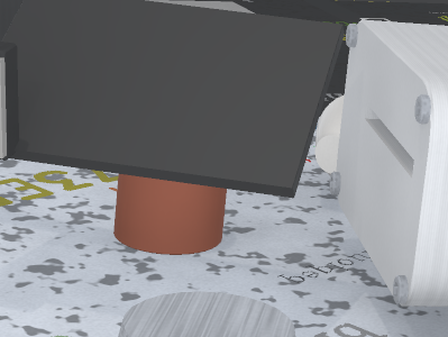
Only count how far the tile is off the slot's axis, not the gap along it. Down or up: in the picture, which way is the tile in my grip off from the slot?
up
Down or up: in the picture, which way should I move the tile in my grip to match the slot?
down
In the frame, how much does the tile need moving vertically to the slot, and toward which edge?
6 mm, toward the bottom edge
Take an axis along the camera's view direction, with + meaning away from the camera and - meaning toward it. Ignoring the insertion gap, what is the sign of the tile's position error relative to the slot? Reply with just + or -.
-
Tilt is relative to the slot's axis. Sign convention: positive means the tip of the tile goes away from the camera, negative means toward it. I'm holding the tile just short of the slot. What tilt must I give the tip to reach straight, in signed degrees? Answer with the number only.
24
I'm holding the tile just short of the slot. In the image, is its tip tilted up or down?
Down
